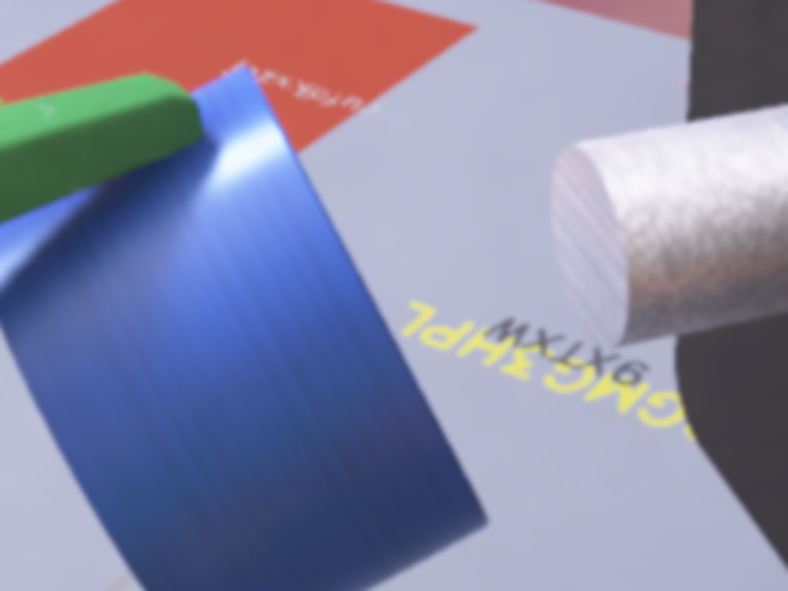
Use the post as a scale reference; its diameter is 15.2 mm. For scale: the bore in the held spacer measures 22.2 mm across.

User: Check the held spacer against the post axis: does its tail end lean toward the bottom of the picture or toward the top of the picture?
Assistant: Down

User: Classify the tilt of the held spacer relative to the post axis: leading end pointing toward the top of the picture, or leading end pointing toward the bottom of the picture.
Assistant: Up

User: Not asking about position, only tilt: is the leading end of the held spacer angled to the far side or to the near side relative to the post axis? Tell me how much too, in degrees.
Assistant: Near side, 12 degrees

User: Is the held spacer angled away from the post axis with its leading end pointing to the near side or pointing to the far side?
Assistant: Near side

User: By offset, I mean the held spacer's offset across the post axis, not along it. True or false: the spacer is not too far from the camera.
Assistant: False

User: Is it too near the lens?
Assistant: No

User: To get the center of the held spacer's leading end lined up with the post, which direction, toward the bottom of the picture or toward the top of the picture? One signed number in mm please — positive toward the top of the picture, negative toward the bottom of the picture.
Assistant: 0

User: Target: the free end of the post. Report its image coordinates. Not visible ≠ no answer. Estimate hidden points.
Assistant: (588, 248)

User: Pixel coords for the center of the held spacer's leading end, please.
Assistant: (370, 296)

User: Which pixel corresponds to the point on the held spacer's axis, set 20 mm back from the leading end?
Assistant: (123, 426)

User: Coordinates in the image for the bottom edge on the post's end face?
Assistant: (608, 349)

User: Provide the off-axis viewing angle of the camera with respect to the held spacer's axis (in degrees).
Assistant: 90 degrees

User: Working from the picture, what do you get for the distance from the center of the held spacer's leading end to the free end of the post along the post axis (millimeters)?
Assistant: 16 mm

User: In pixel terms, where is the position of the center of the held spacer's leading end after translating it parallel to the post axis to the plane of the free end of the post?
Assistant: (573, 255)
